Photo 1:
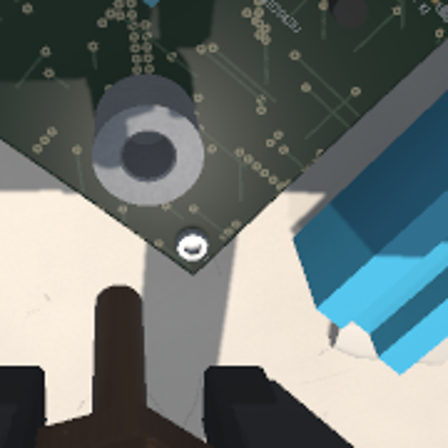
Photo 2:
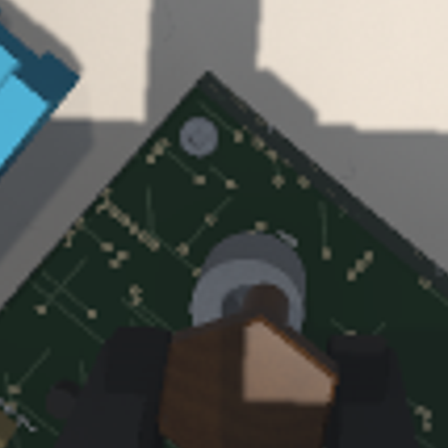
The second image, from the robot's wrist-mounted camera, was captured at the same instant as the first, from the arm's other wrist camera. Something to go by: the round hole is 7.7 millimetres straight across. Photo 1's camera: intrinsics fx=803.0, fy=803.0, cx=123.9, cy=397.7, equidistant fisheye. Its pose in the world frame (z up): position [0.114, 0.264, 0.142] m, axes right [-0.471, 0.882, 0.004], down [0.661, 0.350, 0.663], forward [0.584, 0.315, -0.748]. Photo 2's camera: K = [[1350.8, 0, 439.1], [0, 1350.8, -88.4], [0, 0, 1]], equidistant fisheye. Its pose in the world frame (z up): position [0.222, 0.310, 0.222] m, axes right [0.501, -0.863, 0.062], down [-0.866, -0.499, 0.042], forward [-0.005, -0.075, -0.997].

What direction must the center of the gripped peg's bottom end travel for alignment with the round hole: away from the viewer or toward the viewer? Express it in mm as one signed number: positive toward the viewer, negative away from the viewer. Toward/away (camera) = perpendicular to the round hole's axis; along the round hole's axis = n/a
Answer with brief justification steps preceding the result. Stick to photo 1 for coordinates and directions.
Photo 1: tip at [118, 304], round hole at [148, 156]
Photo 2: tip at [266, 305], round hole at [246, 312]
Let g be the gap along the axis, d the offset away from photo 1's camera, and s the offset to the right in photo 1
s ≈ -4.6 mm
In photo 1 it looks 18.6 mm out along the axis: 0.41 g + 0.91 d + 0.04 s = 18.6
In photo 2 it looks -1.4 mm out along the axis: 0.34 g - 0.91 d + 0.22 s = -1.4
Solving: g = 24.5 mm, d = 9.6 mm
Answer: 9.6
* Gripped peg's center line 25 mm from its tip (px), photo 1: [119, 442]
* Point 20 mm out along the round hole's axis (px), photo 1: [152, 221]
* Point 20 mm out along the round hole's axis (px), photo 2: [235, 361]
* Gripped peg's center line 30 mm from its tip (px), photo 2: [248, 393]
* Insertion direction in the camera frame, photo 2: [-0.06, -0.04, 1.00]
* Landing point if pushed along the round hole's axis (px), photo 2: [276, 250]
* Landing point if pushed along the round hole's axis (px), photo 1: [119, 213]
